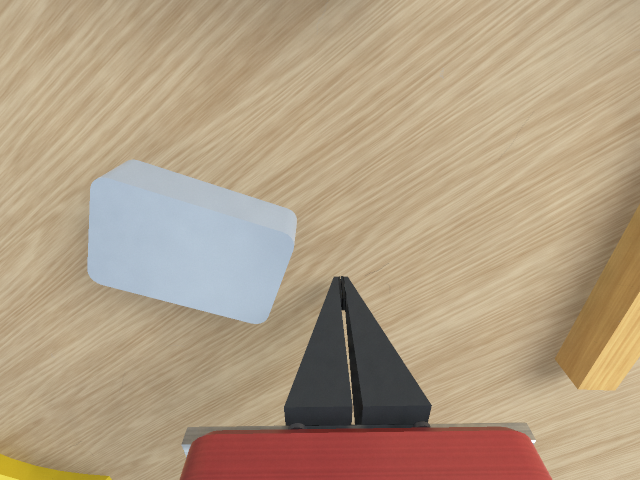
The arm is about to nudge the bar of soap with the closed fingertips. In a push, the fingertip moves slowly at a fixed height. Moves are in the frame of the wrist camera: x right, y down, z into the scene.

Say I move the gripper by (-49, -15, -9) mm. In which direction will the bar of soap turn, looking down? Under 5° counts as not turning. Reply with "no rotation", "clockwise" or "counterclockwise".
no rotation

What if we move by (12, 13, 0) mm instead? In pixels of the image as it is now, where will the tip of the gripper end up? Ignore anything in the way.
(363, 306)

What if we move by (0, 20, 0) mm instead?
(340, 320)

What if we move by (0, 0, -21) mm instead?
(343, 287)
